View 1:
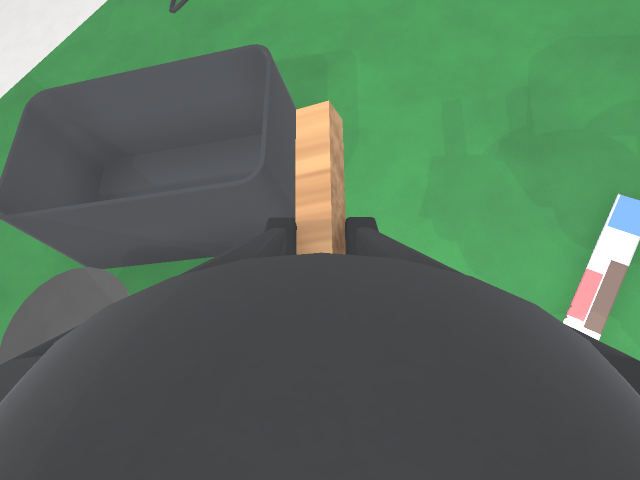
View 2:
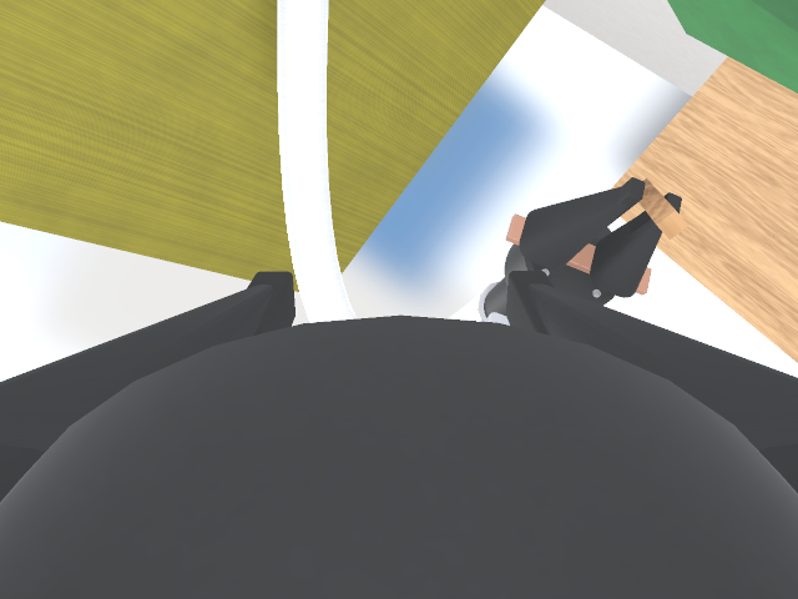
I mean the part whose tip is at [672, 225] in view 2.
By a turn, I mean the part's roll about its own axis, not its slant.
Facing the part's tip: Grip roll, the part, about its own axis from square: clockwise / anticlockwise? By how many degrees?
clockwise, 24°
